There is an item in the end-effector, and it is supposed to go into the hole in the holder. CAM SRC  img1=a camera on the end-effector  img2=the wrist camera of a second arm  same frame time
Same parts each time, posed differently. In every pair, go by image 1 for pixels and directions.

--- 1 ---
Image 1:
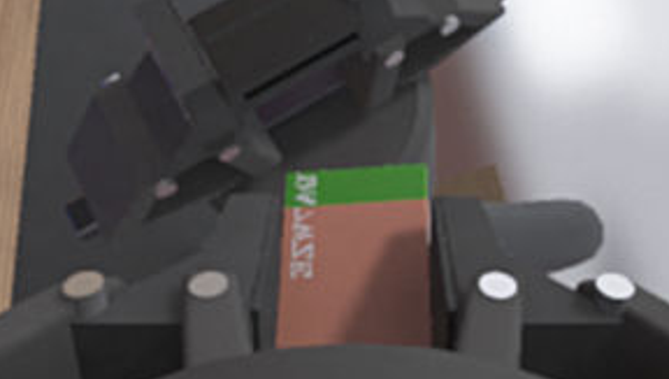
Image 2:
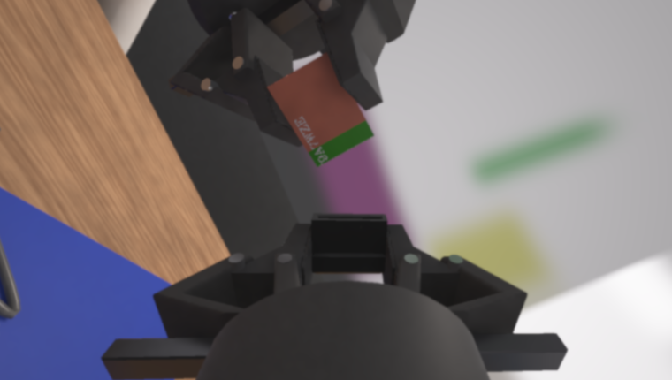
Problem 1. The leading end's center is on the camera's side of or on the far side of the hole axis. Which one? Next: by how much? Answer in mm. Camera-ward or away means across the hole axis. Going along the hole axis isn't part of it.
0.7 mm to the camera's side
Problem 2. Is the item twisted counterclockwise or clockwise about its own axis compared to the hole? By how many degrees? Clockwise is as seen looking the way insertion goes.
0.8° counterclockwise
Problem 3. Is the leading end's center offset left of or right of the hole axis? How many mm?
1.9 mm left
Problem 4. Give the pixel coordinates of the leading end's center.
(356, 170)
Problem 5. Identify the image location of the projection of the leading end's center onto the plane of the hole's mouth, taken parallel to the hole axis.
(292, 71)

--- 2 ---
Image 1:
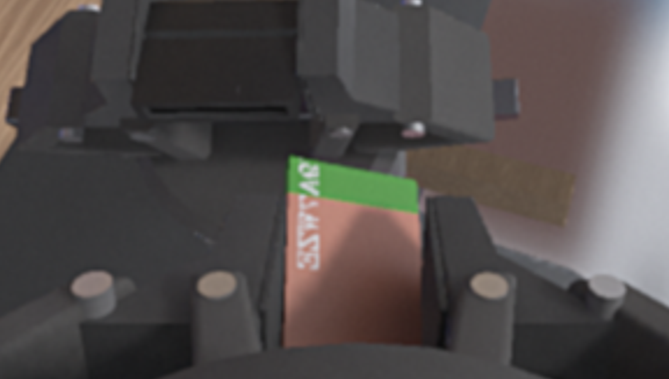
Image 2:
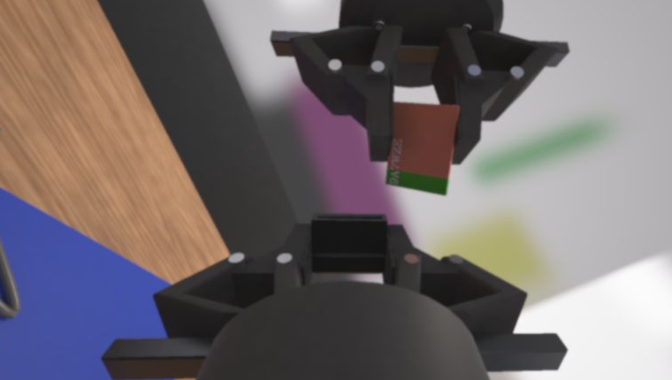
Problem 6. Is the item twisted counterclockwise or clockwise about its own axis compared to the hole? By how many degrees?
30.0° clockwise
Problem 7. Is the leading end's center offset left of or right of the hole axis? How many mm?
24.4 mm right
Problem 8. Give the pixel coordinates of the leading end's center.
(352, 171)
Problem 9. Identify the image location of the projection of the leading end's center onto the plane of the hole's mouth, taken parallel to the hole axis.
(354, 110)

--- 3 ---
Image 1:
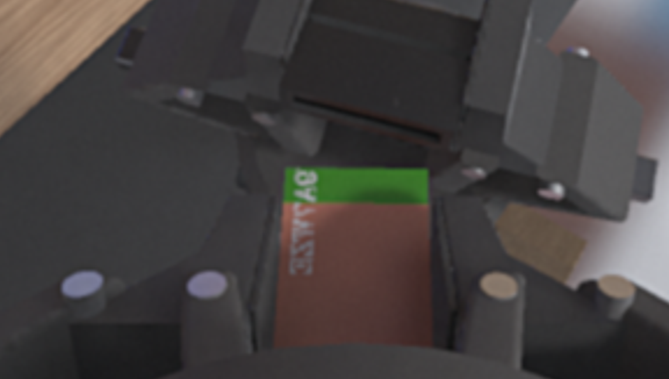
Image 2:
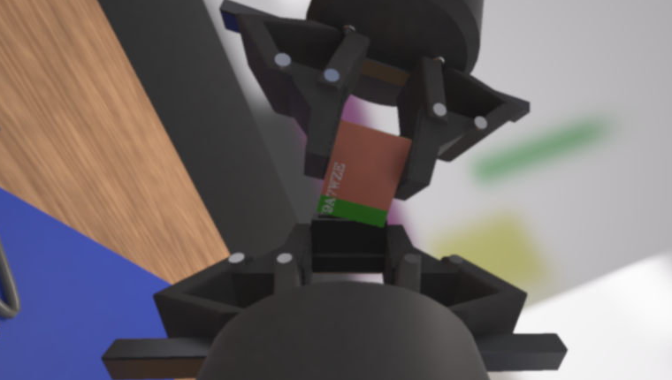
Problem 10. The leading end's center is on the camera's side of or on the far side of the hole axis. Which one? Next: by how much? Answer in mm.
11.3 mm to the far side
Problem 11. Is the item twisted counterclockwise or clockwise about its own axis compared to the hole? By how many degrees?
1.8° counterclockwise
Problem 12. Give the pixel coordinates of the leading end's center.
(356, 170)
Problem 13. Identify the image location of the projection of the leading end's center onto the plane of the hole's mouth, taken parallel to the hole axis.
(362, 151)
